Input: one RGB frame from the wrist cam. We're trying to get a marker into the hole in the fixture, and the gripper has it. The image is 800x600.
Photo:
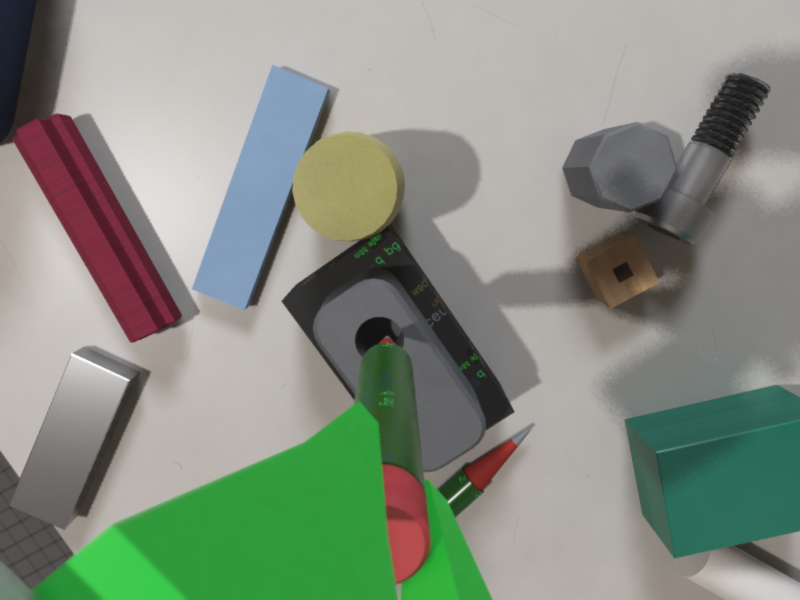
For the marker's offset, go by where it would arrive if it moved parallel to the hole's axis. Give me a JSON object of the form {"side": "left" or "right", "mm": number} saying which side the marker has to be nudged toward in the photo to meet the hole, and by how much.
{"side": "left", "mm": 3.0}
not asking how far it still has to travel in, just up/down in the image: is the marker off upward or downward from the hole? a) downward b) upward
b
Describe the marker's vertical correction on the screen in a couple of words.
Move it down
